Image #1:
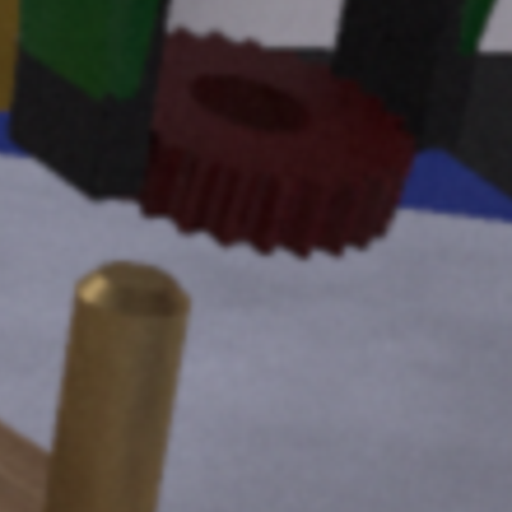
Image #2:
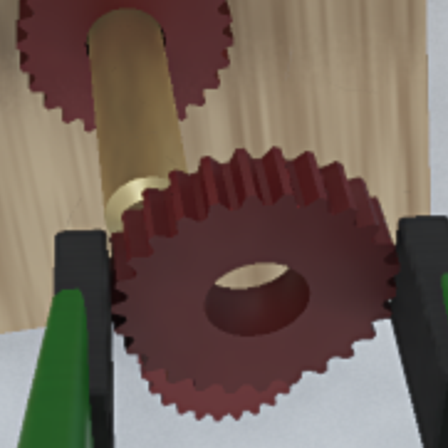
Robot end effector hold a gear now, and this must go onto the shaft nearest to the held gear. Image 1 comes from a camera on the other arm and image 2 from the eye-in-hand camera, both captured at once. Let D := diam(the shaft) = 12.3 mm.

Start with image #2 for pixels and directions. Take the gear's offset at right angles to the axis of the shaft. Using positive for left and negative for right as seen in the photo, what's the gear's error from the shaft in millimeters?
-11.5 mm
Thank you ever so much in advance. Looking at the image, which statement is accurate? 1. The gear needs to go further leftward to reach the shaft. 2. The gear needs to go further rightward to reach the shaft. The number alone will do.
1
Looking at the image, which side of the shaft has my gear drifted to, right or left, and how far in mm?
Right, 11.5 mm
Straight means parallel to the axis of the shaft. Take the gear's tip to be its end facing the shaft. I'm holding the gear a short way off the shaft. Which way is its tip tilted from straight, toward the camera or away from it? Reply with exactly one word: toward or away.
toward
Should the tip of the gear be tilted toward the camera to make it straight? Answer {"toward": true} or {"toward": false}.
{"toward": false}
